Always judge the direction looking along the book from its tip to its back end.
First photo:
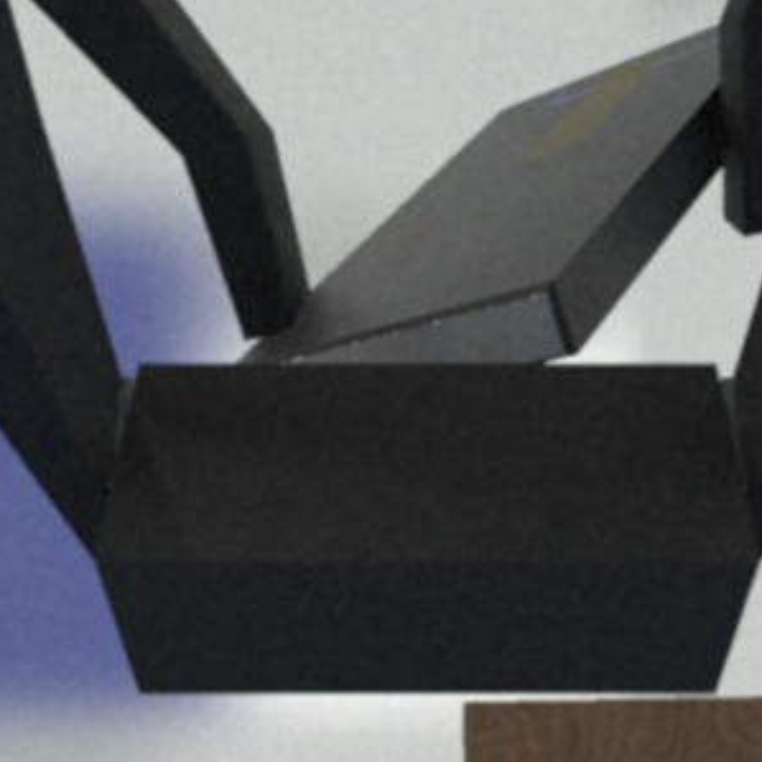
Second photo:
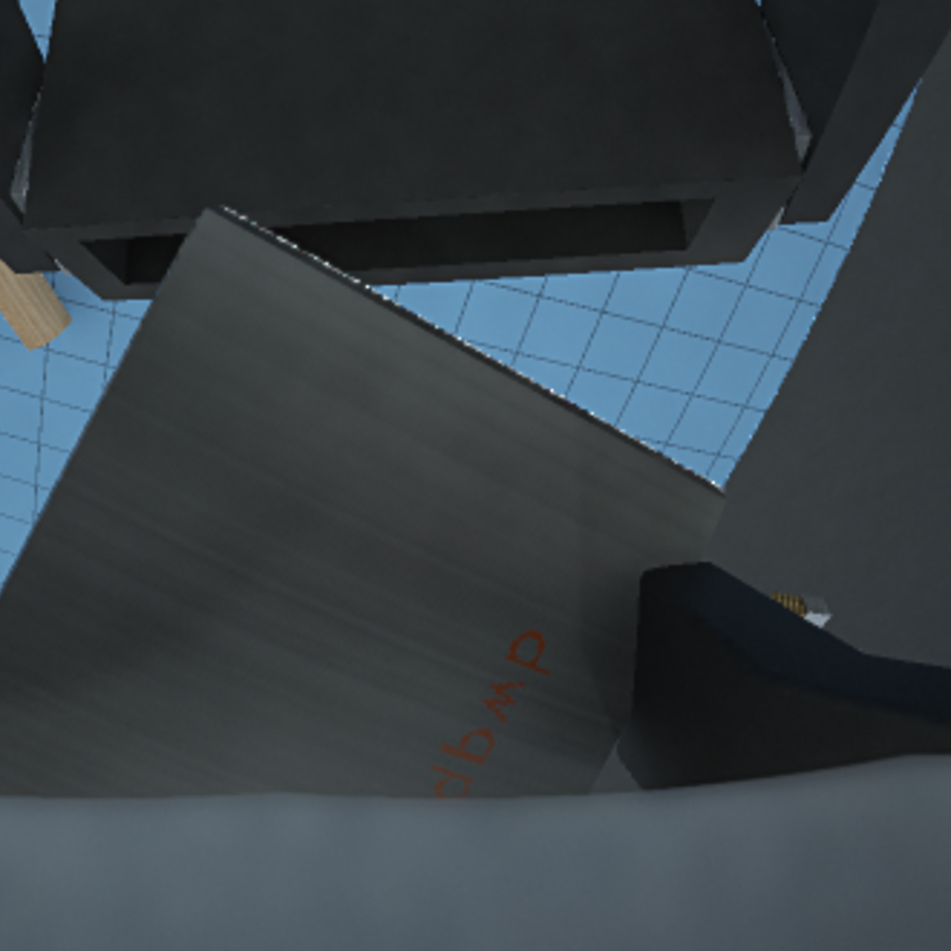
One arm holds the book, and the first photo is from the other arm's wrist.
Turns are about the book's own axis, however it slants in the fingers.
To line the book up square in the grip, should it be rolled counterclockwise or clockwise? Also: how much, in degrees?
clockwise, 14 degrees
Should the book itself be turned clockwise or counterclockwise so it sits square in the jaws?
clockwise
